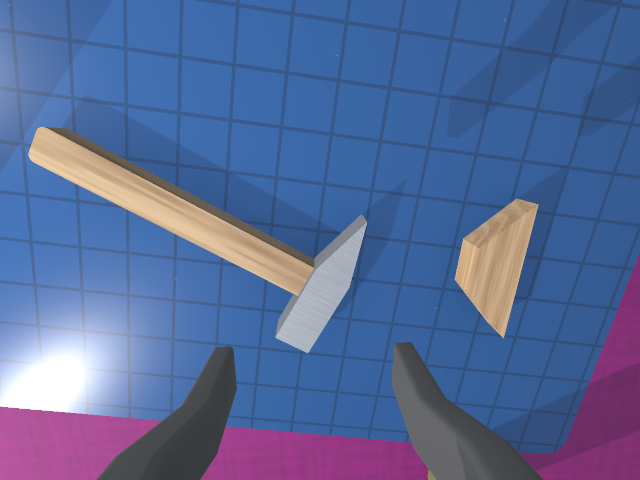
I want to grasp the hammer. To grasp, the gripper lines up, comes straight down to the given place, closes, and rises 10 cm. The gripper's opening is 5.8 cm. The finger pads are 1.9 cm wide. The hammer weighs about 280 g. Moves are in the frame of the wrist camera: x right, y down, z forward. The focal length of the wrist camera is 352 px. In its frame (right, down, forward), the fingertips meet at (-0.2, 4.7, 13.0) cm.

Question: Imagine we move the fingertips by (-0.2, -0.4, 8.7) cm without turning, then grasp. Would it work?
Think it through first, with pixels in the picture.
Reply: Open fingertips: (266, 311) and (360, 309)
Their height above the table: 0.8 cm
Way in: clear.
The fingers overlap it by 1.4 cm from their tips.
Width at the pads: 3.2 cm
Once gripped, the pads press on it about 5° from head-on.
Weight: about 280 g
Center of mass: (305, 282), 1.9 cm horizontally from the middle of where it's gripped
The pads can hold that.
Answer: Yes.

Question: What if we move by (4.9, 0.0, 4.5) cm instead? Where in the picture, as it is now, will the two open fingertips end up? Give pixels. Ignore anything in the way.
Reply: (355, 336) and (472, 333)

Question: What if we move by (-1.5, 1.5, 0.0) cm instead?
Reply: (194, 411) and (351, 406)

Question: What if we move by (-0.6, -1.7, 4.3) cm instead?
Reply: (243, 303) and (362, 300)

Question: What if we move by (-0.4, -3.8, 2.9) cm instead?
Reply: (240, 260) and (369, 258)

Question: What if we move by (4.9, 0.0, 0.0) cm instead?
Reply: (368, 369) and (524, 365)

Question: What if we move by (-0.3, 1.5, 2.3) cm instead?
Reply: (240, 385) and (374, 381)
